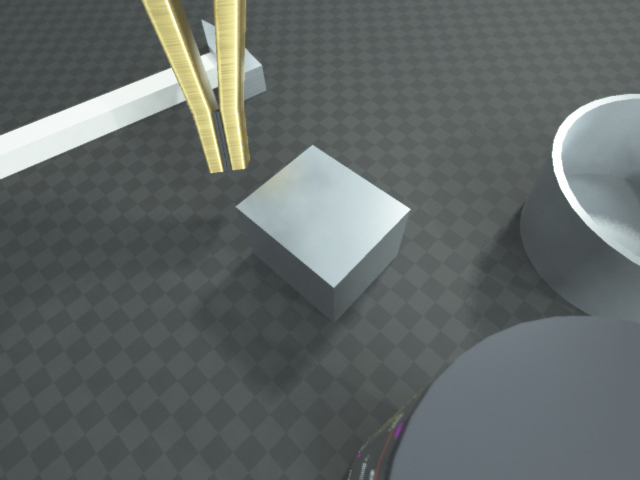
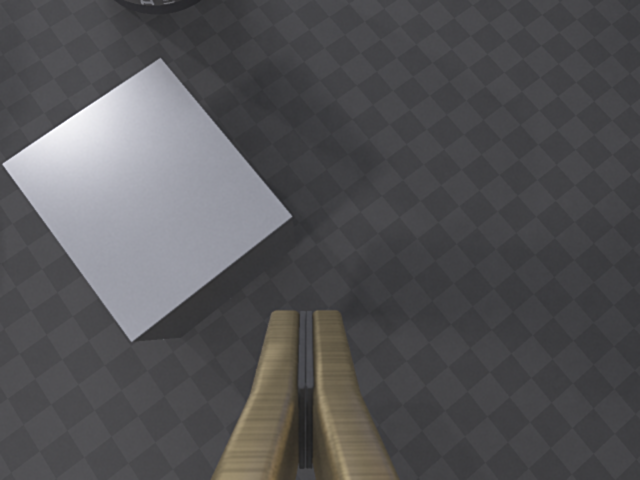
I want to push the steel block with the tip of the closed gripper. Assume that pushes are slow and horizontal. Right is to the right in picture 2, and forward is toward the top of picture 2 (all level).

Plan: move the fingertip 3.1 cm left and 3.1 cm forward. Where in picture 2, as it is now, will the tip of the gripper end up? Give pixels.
(195, 234)

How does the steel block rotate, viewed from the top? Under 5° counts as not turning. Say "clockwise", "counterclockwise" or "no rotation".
no rotation

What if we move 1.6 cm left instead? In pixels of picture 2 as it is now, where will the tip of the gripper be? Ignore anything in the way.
(246, 347)
